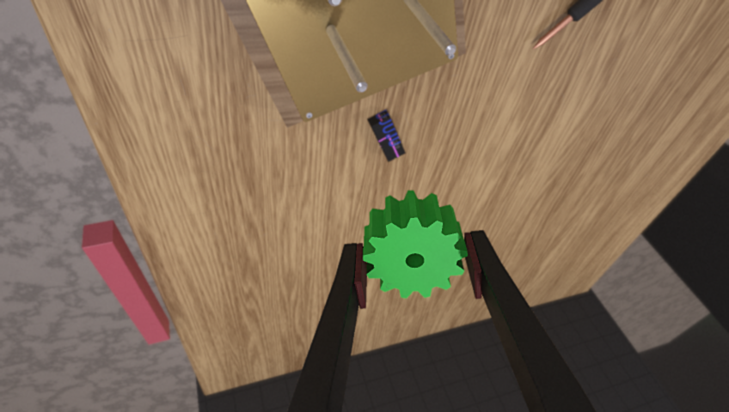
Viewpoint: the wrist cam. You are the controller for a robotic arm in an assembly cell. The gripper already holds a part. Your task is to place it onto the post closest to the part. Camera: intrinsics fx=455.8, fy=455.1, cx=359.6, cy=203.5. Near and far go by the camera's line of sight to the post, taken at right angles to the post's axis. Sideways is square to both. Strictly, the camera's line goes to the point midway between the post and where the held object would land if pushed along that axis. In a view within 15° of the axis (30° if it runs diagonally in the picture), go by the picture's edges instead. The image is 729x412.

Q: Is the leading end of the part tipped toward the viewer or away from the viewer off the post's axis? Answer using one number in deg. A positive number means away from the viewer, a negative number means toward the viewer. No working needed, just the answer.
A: 24
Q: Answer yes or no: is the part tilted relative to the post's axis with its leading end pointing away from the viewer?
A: Yes
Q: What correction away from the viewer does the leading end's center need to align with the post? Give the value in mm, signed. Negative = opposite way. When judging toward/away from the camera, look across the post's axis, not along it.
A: 4.3
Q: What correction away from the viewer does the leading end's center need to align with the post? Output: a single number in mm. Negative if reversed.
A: 4.3
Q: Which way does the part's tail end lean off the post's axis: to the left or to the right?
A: Left
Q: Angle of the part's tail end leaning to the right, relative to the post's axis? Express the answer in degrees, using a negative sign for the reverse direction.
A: -11
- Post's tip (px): [362, 88]
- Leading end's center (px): [411, 230]
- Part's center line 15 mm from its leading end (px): [414, 256]
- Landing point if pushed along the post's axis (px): [343, 91]
